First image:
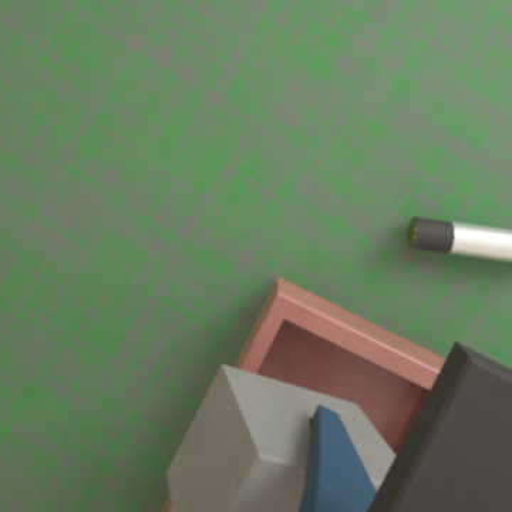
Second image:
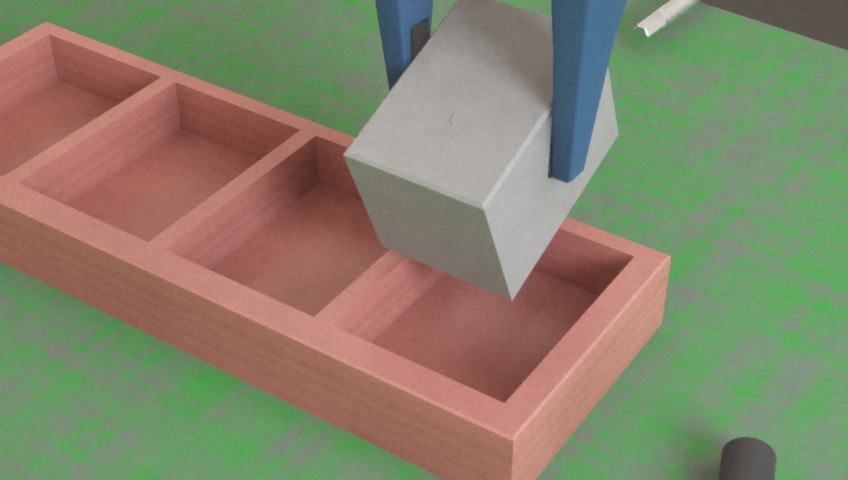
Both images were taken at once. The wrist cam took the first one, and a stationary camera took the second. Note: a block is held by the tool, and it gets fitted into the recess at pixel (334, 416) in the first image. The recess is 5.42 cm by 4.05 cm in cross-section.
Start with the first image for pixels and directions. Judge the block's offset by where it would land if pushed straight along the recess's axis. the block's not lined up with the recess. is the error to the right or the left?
to the left
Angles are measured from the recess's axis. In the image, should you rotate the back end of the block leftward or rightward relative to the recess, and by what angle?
Leftward, 19°
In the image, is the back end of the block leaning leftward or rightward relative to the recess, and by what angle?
Rightward, 19°
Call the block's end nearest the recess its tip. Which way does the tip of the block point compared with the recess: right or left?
Left
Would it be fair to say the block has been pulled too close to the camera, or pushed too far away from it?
pulled
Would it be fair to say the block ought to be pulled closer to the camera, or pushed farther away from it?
pushed
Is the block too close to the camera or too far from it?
Too close
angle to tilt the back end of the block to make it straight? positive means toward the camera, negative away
+12°
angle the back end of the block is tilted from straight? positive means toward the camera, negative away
-12°
